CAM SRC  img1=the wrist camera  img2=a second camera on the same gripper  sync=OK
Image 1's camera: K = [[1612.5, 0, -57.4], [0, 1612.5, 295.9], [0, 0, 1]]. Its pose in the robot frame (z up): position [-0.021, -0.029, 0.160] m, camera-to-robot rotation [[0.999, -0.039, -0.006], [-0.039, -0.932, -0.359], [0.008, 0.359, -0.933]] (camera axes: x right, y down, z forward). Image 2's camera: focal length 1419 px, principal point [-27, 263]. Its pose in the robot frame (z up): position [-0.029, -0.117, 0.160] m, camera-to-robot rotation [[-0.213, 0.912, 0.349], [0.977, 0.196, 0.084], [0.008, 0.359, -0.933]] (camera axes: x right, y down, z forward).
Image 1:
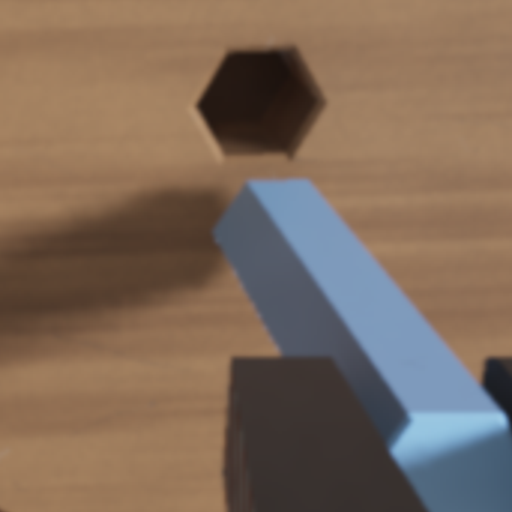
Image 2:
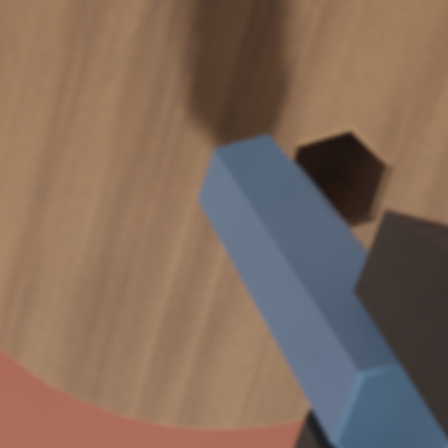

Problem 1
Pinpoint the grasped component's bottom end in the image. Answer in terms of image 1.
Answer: [272, 230]
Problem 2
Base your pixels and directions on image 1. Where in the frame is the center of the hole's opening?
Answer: [257, 105]
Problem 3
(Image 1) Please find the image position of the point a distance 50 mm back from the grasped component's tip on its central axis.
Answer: [434, 467]
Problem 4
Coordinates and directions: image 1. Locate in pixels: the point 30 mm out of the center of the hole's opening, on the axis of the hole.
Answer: [333, 204]
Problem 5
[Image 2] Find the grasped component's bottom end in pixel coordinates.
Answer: [249, 184]
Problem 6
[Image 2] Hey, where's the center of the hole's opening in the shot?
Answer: [335, 182]
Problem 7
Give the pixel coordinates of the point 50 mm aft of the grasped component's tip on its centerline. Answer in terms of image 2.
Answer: [398, 404]
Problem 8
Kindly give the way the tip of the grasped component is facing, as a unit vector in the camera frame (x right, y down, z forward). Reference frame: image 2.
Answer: [-0.03, -0.37, 0.93]
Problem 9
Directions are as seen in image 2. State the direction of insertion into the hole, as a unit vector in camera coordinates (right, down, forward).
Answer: [-0.01, -0.36, 0.93]
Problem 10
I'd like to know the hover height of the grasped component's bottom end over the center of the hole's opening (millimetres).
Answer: 5 mm
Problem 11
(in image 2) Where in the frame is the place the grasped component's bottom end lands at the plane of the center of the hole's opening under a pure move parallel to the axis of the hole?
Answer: [240, 168]
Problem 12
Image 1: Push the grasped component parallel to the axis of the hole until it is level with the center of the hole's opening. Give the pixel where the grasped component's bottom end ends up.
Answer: [261, 212]
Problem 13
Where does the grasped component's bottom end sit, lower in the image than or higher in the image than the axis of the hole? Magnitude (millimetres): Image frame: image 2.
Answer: Higher, 2 mm
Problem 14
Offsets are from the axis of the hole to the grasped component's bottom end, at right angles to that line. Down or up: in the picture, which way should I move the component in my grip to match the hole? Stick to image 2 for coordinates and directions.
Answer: down
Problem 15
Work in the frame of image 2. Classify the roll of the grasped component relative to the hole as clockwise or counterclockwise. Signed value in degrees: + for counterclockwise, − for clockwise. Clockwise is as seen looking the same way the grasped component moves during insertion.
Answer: -2
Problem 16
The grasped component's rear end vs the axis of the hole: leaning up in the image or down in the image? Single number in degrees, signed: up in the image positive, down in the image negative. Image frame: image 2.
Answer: 0
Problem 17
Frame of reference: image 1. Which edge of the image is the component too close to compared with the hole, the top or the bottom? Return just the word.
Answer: bottom
